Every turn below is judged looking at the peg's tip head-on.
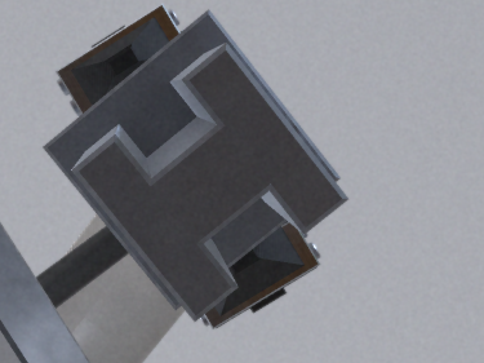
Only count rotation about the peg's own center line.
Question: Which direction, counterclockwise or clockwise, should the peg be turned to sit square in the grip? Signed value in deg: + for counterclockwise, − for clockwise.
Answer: -7.4

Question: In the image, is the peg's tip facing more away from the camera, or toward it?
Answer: Toward

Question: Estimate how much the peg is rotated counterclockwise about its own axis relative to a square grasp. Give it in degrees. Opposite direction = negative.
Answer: 7.4
